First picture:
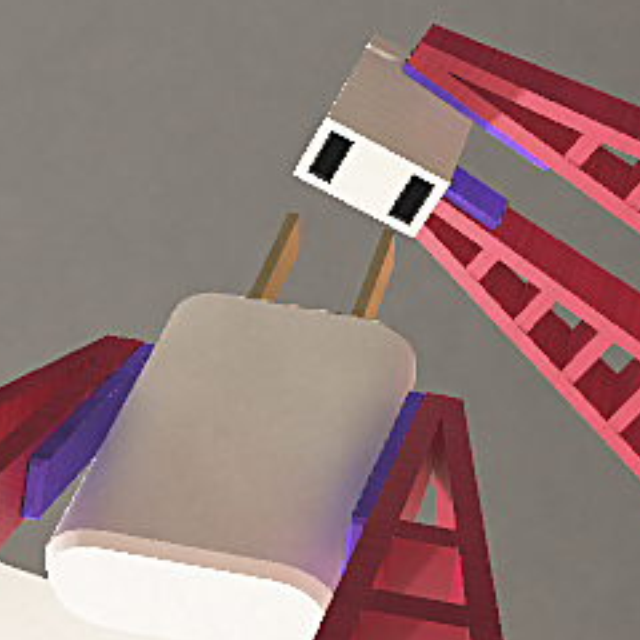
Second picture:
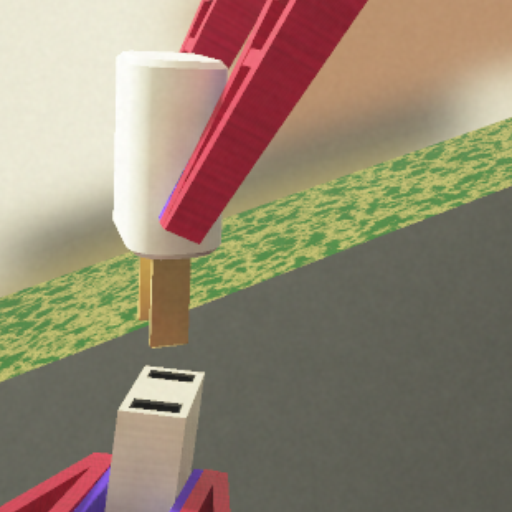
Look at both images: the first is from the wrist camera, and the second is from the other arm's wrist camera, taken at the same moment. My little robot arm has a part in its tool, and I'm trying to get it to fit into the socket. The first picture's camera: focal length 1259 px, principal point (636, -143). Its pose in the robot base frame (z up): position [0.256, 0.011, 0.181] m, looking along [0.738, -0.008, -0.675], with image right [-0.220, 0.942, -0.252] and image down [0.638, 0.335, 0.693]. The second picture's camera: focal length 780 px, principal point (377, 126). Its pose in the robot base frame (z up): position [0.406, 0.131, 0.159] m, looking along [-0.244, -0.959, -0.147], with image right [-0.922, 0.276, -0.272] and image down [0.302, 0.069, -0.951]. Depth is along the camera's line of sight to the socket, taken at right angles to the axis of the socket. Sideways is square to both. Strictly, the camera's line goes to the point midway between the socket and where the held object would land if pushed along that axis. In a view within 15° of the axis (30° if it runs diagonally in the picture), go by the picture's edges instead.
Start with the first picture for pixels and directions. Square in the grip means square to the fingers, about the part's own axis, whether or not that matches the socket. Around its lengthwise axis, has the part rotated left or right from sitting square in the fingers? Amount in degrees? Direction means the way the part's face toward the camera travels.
0°
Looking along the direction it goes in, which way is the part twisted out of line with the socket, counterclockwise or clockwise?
It's twisted 22° counterclockwise out of line.
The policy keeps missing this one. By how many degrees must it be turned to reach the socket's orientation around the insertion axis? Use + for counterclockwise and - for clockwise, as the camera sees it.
-22°
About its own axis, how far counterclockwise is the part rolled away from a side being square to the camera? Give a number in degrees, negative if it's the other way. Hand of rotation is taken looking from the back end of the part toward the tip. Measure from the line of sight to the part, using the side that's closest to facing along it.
15
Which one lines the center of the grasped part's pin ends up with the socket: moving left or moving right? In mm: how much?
0.1 mm right
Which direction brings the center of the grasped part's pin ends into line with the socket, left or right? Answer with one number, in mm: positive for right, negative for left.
0.1
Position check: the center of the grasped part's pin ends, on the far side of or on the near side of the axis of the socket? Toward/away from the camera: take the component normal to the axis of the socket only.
Far side
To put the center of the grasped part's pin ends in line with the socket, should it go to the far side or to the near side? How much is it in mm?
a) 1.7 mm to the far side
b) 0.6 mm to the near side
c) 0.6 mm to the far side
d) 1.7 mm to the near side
d
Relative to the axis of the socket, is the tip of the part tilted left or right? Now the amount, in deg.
2° left
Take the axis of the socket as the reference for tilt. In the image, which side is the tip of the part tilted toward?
Left
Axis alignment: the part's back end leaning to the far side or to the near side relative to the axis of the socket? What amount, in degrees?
5° to the far side
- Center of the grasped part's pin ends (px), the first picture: (342, 237)
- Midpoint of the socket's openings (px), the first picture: (370, 178)
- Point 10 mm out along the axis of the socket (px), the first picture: (348, 225)
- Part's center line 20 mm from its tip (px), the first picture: (289, 361)
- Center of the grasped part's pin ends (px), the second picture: (162, 331)
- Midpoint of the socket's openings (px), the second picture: (164, 390)
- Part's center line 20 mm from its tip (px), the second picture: (165, 221)
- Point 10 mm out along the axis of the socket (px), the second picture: (171, 336)
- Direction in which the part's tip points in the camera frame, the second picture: [-0.06, 0.99, 0.12]
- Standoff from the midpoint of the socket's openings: 10.6 mm
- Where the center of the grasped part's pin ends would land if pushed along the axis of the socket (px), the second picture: (154, 389)
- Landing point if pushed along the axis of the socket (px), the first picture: (366, 187)
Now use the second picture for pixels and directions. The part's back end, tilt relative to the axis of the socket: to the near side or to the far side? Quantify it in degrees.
2° to the near side
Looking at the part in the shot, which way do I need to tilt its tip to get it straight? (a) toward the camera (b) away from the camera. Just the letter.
a
